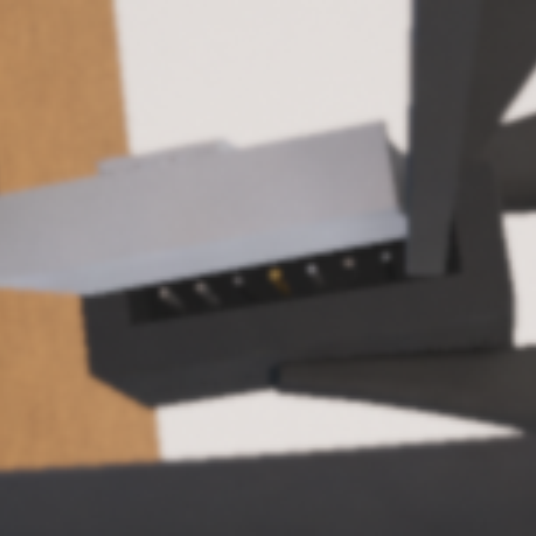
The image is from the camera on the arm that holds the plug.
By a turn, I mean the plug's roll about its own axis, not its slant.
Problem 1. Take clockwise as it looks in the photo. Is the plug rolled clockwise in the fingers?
no
